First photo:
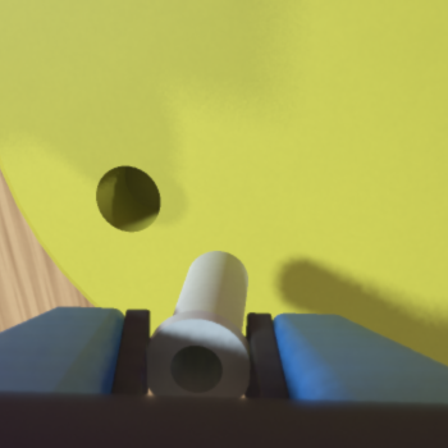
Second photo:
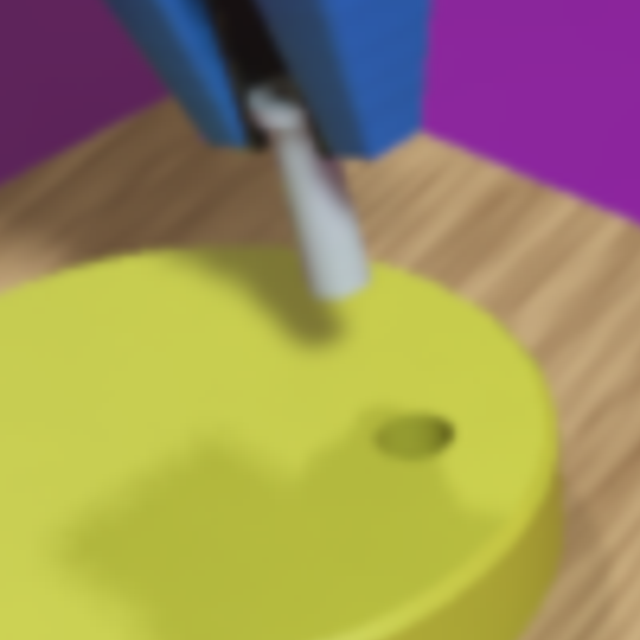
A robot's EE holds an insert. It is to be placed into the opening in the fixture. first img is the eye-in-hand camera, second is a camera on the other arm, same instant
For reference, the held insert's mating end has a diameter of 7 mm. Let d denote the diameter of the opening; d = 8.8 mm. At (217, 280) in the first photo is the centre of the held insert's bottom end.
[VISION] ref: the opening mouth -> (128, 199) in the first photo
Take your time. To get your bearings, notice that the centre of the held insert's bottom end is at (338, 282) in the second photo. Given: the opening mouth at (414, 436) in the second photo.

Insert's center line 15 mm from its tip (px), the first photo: (205, 331)
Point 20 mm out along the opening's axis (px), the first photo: (69, 247)
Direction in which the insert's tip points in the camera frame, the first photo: [0.11, -0.36, 0.93]
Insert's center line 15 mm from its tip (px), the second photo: (309, 161)
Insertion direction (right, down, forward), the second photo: [0.10, 0.85, 0.52]
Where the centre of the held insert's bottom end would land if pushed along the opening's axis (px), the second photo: (349, 370)
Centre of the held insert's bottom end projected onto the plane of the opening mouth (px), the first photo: (237, 248)
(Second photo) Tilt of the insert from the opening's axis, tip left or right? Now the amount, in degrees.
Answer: 6.4 degrees right
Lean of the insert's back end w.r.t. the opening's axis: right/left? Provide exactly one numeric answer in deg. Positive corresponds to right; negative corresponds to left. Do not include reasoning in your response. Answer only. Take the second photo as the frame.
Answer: -6.4
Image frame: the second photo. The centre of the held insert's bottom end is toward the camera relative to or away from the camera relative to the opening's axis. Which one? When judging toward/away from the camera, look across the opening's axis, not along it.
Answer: Away
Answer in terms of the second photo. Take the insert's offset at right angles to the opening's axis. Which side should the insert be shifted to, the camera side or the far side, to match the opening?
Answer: The camera side, 14 mm.
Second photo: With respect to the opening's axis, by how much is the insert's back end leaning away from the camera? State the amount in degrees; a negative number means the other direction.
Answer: 4.5
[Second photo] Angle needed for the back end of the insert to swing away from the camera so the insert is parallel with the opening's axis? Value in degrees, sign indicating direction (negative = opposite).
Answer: -4.5
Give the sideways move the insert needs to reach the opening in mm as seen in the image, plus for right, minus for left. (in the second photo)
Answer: +6 mm
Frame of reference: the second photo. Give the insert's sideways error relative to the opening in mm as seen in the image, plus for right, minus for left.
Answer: -6 mm
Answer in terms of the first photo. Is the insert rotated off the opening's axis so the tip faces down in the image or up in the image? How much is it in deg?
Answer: 1.3 degrees down
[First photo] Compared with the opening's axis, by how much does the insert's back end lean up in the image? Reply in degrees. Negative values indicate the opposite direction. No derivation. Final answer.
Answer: 1.3
